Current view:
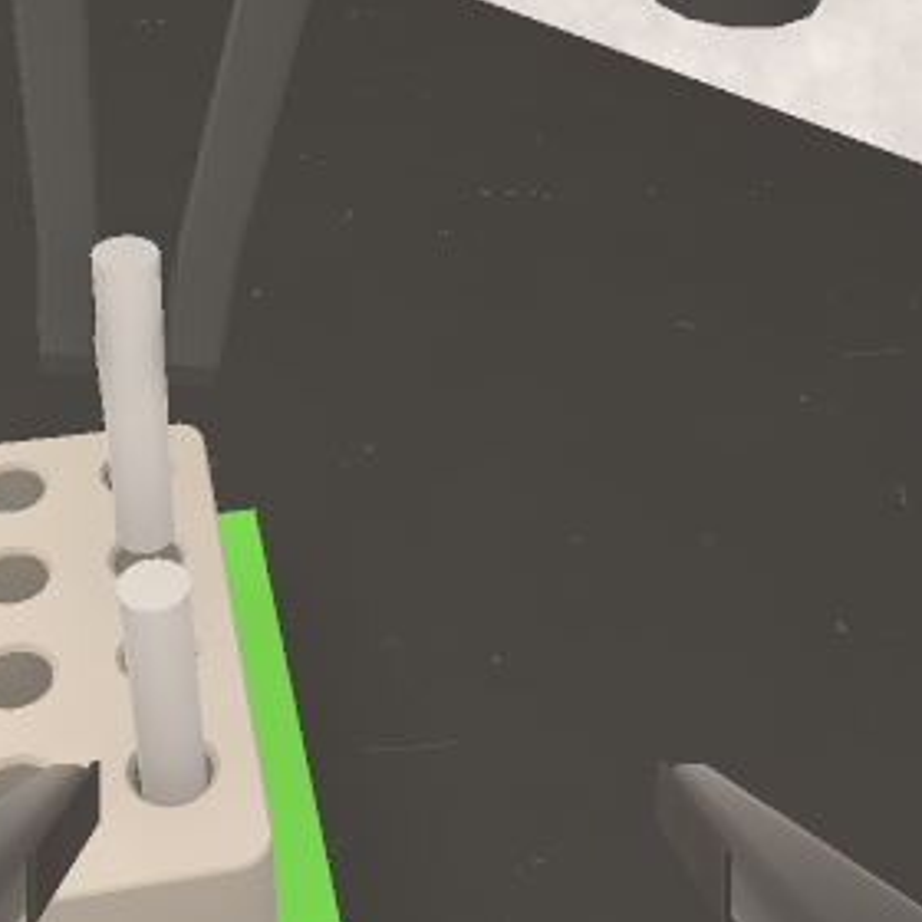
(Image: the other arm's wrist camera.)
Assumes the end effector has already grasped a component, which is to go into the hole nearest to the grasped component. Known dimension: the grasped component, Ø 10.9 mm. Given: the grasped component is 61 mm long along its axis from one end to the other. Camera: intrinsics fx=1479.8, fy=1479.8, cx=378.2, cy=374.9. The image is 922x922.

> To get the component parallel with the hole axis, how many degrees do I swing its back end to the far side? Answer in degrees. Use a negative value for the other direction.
0

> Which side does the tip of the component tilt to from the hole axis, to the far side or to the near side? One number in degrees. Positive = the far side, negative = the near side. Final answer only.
0

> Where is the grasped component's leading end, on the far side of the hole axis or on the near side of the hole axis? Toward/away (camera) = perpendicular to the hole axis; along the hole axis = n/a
Near side

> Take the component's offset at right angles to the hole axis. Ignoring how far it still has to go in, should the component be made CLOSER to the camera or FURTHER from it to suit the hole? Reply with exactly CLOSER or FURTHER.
FURTHER
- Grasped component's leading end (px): [145, 533]
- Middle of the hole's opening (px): [148, 556]
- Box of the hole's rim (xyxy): [113, 533, 182, 581]
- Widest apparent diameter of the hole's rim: 70 px
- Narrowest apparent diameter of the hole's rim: 47 px
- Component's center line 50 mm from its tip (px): [129, 310]
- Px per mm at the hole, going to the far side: 3.6
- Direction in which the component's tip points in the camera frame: [-0.04, 0.80, 0.59]

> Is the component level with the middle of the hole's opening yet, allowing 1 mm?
No
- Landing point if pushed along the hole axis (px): [148, 566]
